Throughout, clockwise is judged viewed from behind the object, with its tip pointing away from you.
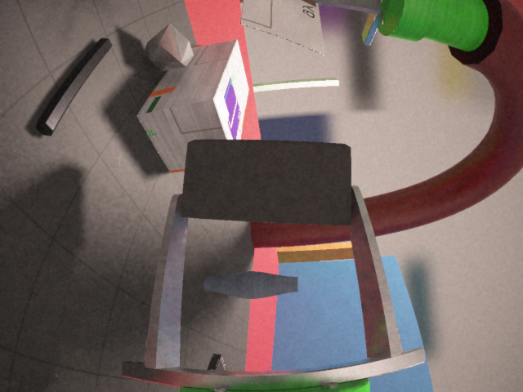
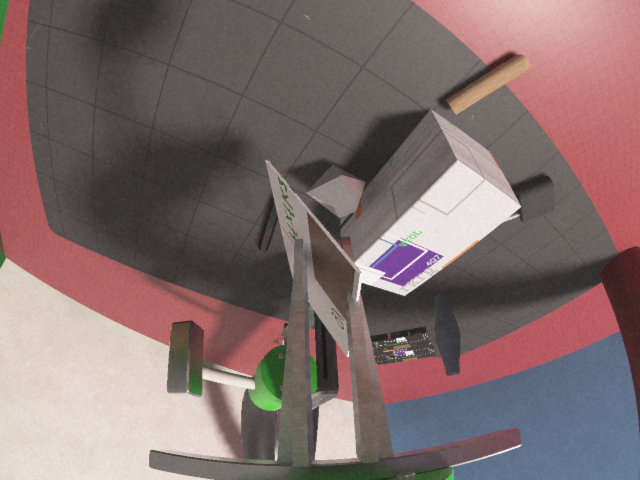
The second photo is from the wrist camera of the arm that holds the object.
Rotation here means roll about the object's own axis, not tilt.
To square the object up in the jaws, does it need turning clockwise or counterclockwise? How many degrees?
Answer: Clockwise, 30°
